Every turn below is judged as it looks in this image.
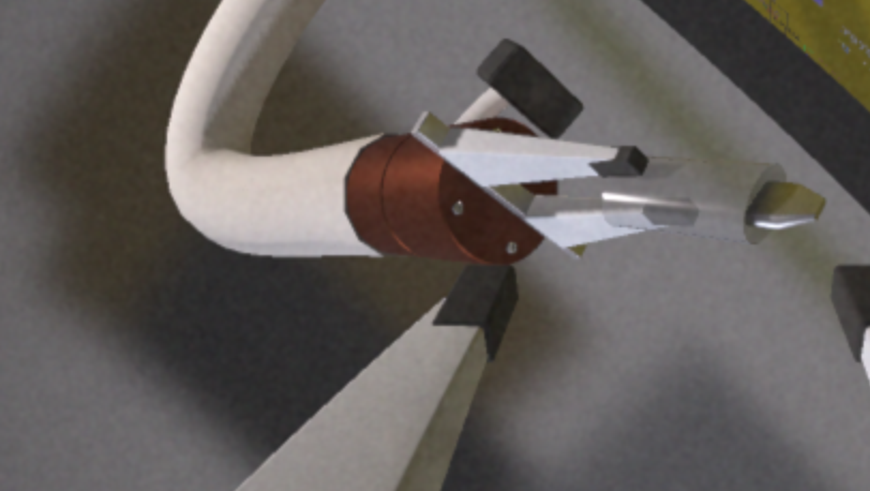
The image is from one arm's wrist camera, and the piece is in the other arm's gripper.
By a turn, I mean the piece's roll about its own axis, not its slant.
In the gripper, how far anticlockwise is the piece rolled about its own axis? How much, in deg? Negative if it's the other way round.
-20.0
